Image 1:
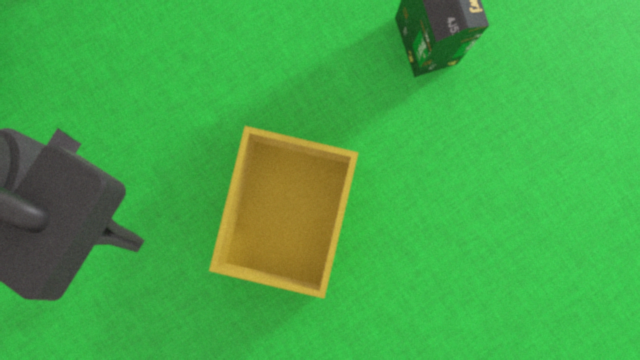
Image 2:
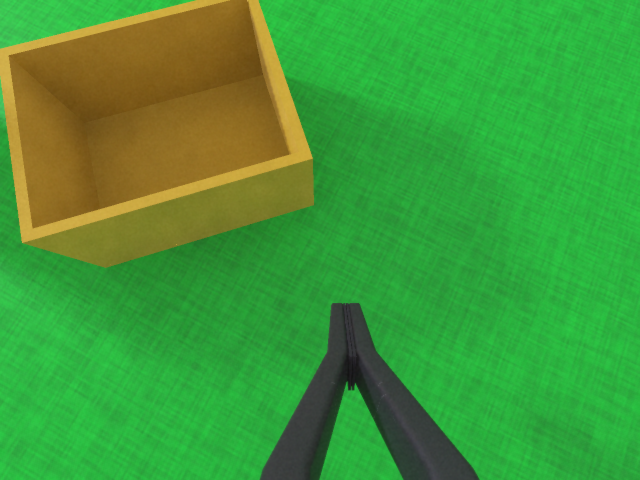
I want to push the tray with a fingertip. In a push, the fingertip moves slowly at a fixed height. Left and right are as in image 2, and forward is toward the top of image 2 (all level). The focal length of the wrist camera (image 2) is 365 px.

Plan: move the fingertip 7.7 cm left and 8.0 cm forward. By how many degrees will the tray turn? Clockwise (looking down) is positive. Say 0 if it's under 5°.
0

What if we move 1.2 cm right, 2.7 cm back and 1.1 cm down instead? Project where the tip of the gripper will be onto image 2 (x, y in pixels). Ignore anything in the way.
(375, 394)
